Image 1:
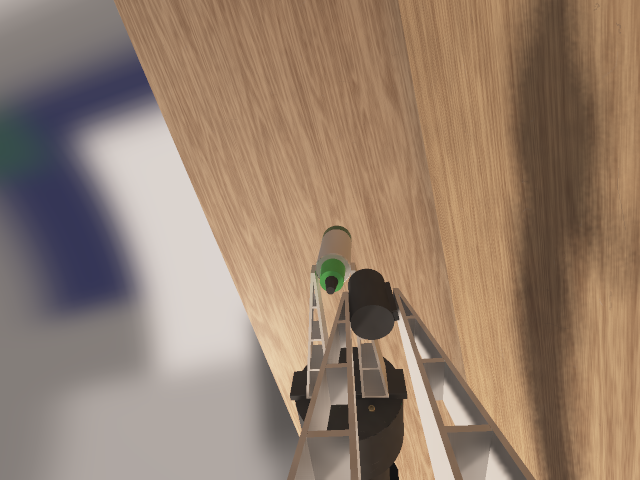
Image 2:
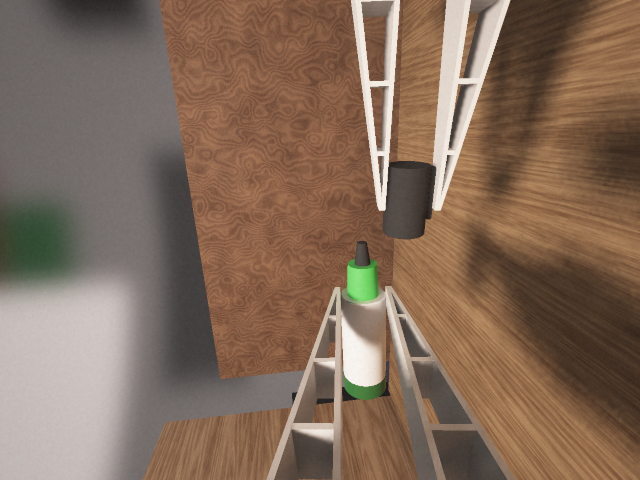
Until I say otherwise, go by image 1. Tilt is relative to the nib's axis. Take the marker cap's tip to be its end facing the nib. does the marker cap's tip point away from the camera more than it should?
no

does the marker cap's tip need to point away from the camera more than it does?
yes

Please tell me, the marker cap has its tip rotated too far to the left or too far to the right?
Too far to the left.

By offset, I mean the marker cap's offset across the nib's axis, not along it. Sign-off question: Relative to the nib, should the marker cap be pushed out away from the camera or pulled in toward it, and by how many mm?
Out away from the camera, 6.5 mm

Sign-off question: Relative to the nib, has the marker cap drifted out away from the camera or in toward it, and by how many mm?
In toward the camera, 6.5 mm

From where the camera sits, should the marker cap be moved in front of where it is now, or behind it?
behind

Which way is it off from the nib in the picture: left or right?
Right

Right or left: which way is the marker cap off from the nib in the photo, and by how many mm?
Right, 18.8 mm
